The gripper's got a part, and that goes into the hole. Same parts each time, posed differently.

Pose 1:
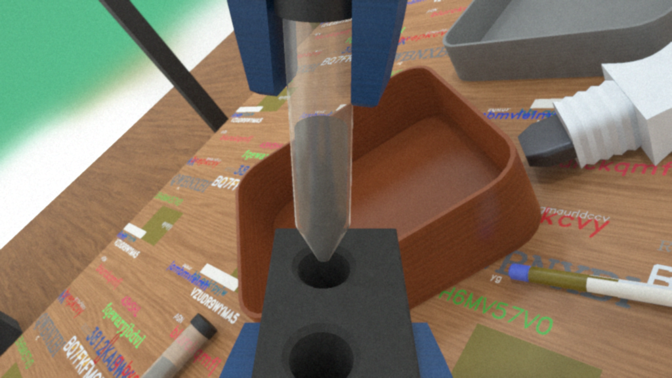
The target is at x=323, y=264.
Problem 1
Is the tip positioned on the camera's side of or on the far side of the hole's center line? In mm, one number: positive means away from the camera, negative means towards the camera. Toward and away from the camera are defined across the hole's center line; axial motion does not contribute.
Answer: 0.0
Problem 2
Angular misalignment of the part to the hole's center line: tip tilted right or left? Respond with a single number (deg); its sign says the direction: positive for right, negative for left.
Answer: 0.0
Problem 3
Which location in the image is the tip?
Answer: x=323, y=257
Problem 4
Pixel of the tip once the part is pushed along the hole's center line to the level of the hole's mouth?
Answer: x=323, y=264

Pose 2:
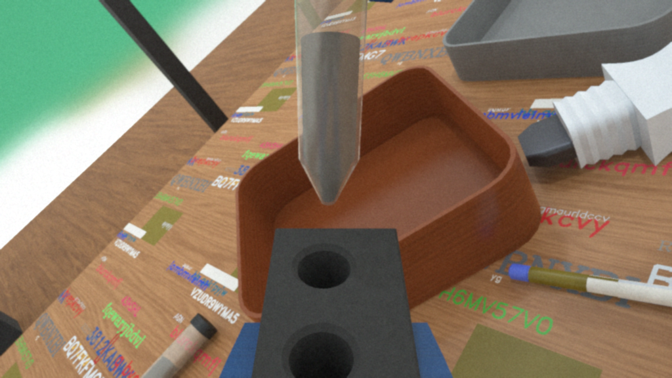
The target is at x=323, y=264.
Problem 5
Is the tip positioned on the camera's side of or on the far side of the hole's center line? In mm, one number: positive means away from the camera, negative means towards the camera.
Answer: -0.5
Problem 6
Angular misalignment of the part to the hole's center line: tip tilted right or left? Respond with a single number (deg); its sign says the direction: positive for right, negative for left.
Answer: -1.2
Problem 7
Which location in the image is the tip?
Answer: x=328, y=201
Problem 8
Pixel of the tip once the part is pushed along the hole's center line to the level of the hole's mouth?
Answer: x=329, y=265

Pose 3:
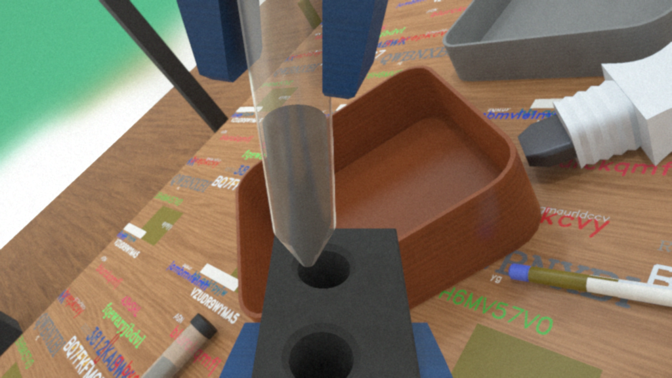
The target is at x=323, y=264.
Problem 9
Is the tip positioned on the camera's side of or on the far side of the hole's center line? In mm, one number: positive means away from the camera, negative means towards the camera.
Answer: -12.1
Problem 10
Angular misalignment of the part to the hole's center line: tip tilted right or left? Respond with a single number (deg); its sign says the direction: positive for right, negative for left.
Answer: 1.7
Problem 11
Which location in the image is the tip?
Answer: x=308, y=261
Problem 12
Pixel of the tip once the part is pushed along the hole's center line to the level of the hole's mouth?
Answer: x=309, y=295

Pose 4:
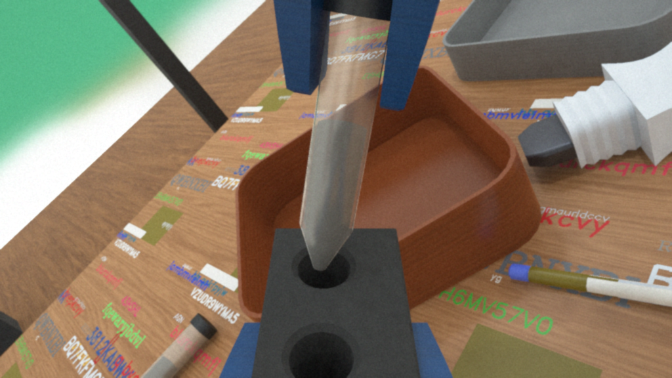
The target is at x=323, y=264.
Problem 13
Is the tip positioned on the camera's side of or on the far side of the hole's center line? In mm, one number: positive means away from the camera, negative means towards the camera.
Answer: -1.6
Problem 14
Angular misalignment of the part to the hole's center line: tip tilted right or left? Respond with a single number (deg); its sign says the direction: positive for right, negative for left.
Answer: -9.3
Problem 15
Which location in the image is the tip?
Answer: x=319, y=267
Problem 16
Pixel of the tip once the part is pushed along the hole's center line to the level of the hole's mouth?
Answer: x=319, y=268
